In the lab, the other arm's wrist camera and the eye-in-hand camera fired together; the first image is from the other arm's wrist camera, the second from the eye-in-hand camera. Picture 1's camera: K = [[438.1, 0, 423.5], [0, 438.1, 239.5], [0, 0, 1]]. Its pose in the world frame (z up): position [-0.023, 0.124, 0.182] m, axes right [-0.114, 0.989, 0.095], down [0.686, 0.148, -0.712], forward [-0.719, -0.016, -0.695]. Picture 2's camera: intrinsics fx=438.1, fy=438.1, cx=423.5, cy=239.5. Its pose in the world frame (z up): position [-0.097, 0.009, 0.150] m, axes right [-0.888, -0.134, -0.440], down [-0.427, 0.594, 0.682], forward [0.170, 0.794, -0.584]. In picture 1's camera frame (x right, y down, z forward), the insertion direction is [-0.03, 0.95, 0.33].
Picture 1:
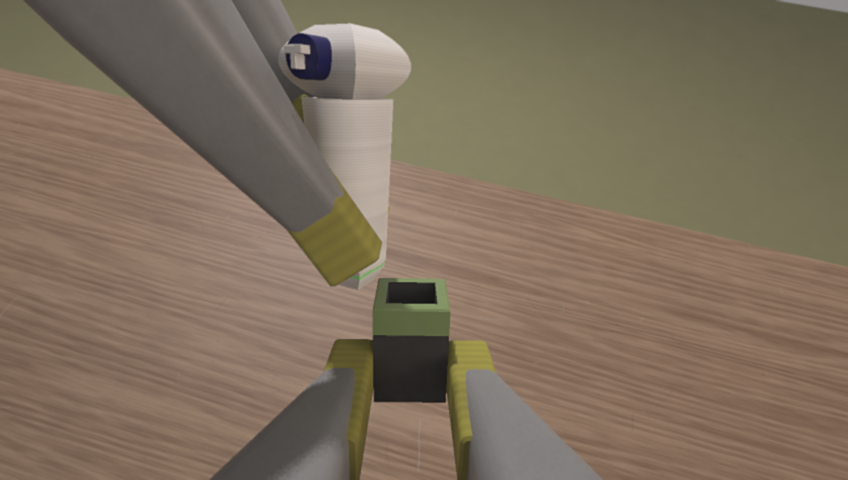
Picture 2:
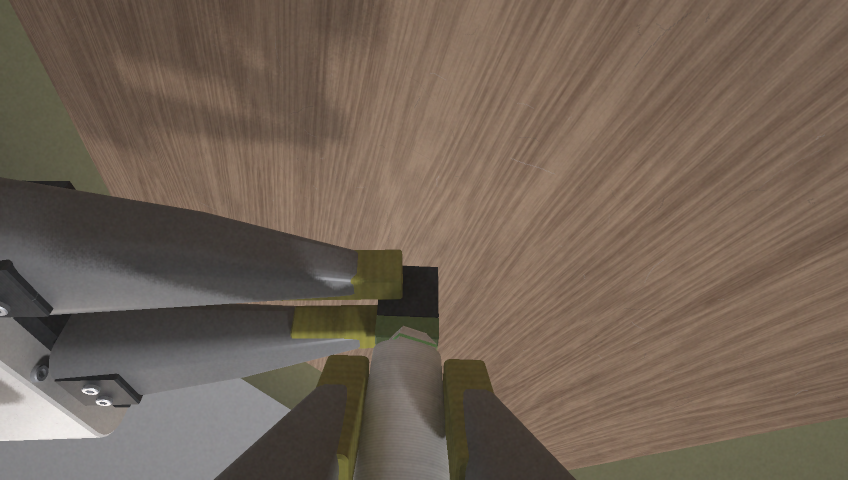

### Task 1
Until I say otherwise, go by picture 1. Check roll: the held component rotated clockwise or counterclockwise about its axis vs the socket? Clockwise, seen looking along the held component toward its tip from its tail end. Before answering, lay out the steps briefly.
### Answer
Across its tip, its midline runs from (342, 278) to (365, 284)
Matched to the socket, that would run from (339, 281) to (368, 281)
So it's rolled about 28° clockwise
Answer: Clockwise

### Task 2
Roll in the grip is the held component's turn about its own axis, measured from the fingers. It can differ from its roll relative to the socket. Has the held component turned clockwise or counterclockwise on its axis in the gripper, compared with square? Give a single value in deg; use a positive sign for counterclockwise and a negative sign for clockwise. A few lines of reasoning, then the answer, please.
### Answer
Across its tip, its midline runs from (342, 278) to (365, 284)
Square in the fingers, that would run from (339, 281) to (368, 281)
So it's rolled about 28° clockwise
Answer: -28

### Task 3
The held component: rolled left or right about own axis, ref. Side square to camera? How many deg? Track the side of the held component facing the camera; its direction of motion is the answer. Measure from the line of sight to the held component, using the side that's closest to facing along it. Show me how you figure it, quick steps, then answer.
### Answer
Across its tip, its midline runs from (342, 278) to (365, 284)
Square to the camera, that would run from (339, 282) to (368, 281)
So it's rolled about 36° left
Answer: Left, 36 degrees

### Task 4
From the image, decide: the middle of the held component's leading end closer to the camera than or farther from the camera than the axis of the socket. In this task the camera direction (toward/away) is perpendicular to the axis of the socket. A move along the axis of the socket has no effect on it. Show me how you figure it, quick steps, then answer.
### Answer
Picture 1: tip at (354, 281), socket at (411, 292)
Picture 2: tip at (408, 335), socket at (406, 353)
Let g be the gap along the axis, d the offset away from picture 1's camera, and s the offset to the right in picture 1
s ≈ -13.0 mm
In picture 1 it looks 2.2 mm out along the axis: 0.9 g + 0.44 d + 0.03 s = 2.2
In picture 2 it looks 0.3 mm across the axis (right is positive): 1.0 d + 0.07 s = 0.3
Solving: g = 2.3 mm, d = 1.2 mm
Answer: Farther
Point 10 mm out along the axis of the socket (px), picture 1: (412, 251)
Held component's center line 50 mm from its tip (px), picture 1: (347, 39)
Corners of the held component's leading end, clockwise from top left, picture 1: (333, 283), (350, 273), (373, 279), (357, 290)
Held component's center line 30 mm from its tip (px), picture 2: (402, 469)
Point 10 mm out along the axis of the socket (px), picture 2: (404, 389)
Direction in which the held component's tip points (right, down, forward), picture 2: [0.01, -0.73, 0.68]
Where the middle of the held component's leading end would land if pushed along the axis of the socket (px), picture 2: (408, 327)
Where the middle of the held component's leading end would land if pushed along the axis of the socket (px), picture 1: (354, 290)
